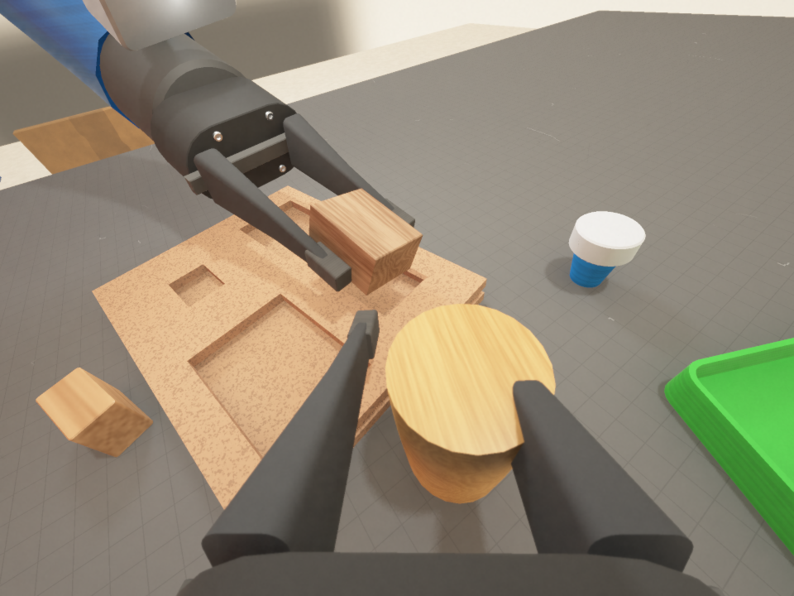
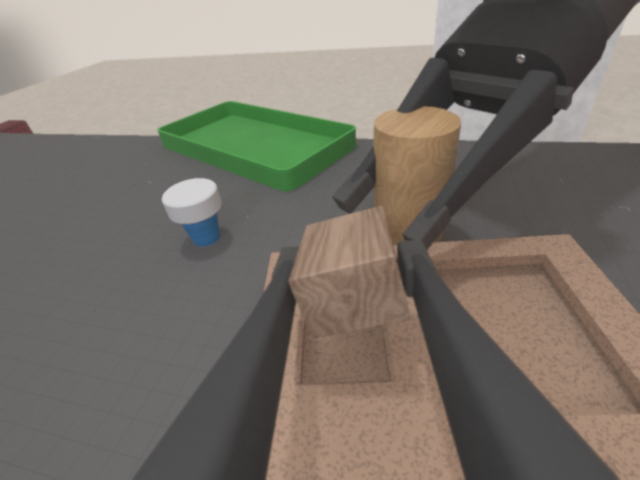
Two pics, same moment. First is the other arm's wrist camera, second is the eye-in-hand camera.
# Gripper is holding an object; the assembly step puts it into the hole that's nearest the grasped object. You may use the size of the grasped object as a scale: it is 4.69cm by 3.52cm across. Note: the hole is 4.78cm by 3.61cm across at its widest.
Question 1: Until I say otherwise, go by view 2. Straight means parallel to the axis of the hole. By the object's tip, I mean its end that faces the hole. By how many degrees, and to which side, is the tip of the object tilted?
12° to the right

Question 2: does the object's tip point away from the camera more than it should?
no

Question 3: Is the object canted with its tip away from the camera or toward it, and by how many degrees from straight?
Tip toward the camera, 15°

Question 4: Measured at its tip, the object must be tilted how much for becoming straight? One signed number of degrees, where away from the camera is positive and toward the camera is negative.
+15°

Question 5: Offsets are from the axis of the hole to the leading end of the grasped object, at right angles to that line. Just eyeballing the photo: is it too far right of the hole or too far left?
It's too far right.

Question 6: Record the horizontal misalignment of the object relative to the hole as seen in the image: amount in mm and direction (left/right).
8.1 mm right
